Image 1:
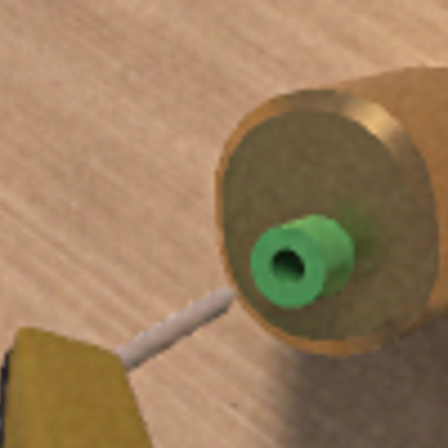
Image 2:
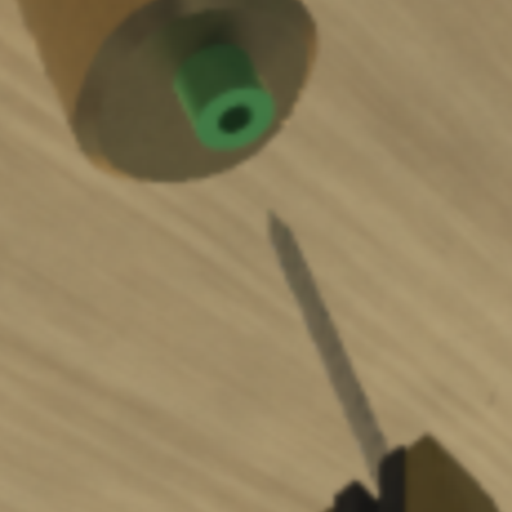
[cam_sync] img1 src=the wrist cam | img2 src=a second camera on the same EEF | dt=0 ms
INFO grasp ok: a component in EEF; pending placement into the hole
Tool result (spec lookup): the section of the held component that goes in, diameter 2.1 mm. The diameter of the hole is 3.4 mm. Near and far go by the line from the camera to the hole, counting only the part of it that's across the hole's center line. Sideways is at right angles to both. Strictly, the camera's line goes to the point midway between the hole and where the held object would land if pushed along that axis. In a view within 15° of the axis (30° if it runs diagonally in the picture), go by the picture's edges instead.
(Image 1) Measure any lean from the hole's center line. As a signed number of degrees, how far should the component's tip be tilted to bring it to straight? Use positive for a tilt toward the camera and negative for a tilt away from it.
+4.4°

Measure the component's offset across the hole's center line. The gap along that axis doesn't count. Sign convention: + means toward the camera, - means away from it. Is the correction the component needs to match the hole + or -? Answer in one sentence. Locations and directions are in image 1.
The correction is -.
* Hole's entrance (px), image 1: (287, 267)
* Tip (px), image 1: (235, 291)
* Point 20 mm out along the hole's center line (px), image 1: (172, 309)
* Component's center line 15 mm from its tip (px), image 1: (158, 338)
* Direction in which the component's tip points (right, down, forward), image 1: [0.48, -0.17, 0.86]
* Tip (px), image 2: (269, 211)
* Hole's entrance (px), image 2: (235, 119)
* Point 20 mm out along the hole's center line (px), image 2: (317, 280)
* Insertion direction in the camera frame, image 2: [-0.40, -0.71, 0.58]
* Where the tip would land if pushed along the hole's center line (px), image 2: (222, 118)
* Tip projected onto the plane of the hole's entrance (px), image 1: (300, 267)

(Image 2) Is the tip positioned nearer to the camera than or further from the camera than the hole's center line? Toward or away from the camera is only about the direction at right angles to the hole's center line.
Nearer
